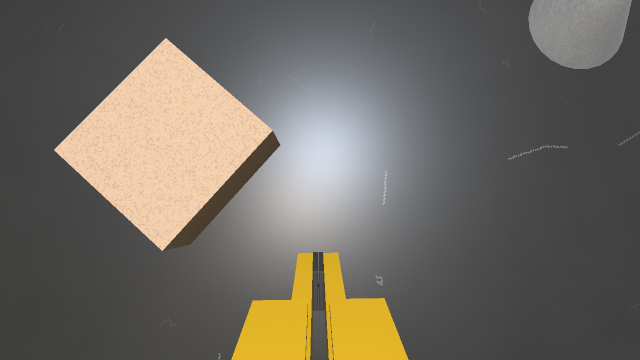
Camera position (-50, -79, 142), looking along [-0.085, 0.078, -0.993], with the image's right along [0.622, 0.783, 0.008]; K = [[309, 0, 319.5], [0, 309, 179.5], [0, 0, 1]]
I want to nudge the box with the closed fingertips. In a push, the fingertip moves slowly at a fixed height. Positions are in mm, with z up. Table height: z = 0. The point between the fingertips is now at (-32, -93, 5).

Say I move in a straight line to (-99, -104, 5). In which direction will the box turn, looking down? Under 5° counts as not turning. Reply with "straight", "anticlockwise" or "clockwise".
straight

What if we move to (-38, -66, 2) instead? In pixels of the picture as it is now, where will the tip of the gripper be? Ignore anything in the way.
(355, 219)
